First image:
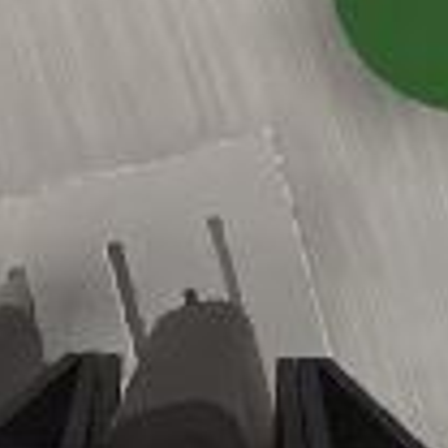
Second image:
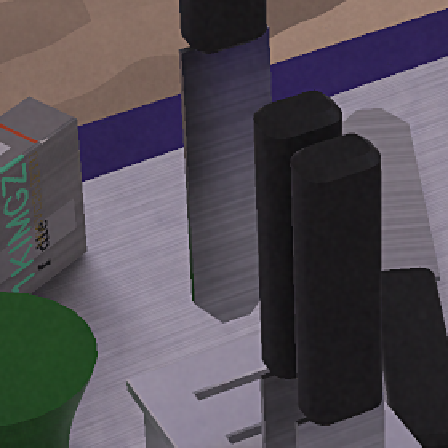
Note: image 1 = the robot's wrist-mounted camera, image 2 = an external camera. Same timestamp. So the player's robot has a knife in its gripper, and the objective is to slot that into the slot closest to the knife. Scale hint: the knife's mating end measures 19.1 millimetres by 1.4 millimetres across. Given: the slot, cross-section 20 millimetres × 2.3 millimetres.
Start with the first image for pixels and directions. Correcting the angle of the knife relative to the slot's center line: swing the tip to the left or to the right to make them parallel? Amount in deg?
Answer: 0 degrees
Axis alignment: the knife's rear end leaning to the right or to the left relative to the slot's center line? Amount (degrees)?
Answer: 0 degrees
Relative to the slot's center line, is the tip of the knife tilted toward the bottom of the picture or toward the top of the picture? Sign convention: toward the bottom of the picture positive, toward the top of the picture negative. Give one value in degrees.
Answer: 0
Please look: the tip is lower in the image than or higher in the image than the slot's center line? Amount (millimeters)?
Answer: Higher, 0.2 mm
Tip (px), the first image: [225, 294]
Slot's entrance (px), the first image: [229, 281]
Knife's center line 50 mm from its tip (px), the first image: [217, 346]
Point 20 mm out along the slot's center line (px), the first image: [226, 298]
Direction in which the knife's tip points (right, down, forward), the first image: [0.02, 0.02, 1.00]
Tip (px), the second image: [236, 317]
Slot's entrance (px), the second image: [239, 380]
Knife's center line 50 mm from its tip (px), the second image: [228, 127]
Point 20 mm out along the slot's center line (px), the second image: [236, 308]
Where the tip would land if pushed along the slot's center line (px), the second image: [238, 381]
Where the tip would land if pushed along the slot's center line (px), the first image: [228, 280]
